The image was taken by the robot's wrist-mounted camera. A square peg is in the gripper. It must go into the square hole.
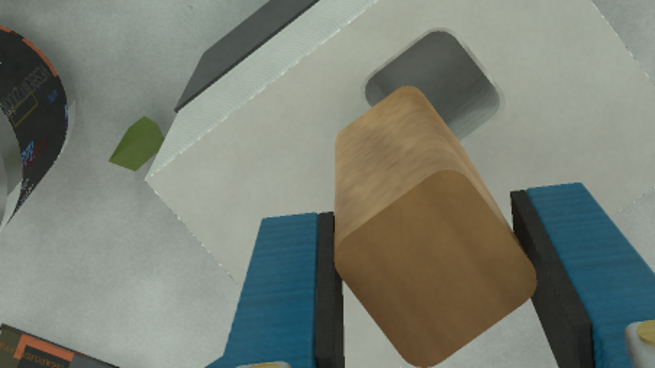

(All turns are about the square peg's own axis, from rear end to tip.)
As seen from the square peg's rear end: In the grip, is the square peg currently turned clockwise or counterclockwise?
counterclockwise
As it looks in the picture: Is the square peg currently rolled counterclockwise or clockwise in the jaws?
counterclockwise
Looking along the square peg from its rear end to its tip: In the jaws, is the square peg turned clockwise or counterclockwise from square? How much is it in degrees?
30° counterclockwise
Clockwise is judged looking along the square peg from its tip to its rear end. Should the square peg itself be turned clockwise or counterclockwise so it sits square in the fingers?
counterclockwise
